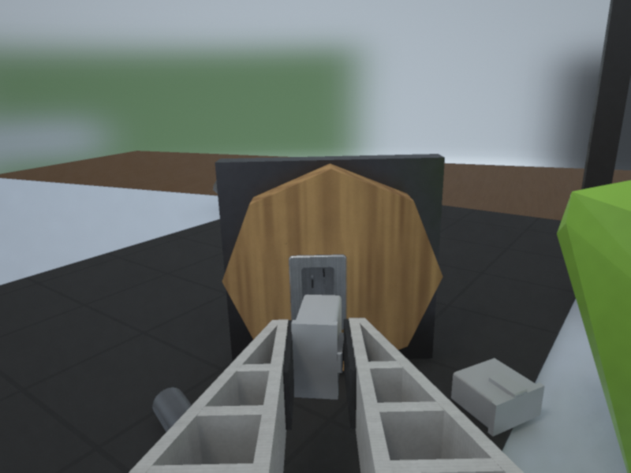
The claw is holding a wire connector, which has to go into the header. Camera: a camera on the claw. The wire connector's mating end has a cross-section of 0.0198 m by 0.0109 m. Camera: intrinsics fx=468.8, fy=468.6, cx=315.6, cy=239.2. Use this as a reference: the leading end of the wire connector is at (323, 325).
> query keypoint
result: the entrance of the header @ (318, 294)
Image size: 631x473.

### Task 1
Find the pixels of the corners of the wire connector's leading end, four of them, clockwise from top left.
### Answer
(303, 294), (341, 295), (341, 356), (305, 354)

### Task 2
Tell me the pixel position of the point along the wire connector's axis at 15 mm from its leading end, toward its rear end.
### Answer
(317, 352)

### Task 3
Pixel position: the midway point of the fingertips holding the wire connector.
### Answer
(319, 345)

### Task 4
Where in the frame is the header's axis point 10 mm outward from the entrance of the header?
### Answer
(318, 306)

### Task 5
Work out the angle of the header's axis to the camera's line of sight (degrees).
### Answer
25 deg

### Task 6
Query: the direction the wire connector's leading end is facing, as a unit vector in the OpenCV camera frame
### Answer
[0.12, -0.29, 0.95]

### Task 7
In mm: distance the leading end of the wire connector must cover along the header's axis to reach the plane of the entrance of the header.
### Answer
28.4 mm

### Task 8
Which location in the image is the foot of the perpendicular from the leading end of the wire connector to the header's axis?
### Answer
(319, 334)

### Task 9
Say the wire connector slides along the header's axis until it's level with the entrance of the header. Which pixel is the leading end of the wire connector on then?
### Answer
(321, 286)

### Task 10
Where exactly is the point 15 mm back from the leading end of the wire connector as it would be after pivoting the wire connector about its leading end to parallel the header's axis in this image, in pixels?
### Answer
(324, 353)

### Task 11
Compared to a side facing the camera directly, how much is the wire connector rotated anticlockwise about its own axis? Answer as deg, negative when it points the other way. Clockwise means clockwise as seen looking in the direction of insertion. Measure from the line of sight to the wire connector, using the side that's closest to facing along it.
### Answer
12

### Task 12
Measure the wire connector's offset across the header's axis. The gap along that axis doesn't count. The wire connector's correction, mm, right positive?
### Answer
-1.2 mm

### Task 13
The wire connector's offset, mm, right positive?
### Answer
1.2 mm

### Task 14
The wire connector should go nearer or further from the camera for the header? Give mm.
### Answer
Further, 2.9 mm.

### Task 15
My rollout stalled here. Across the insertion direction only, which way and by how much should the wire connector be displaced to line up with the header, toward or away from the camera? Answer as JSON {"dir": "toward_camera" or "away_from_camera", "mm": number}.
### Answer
{"dir": "away_from_camera", "mm": 2.9}

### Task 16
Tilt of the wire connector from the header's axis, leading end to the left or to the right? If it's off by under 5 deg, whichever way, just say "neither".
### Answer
right

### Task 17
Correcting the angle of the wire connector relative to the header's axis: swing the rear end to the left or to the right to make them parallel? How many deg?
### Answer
right, 7 deg
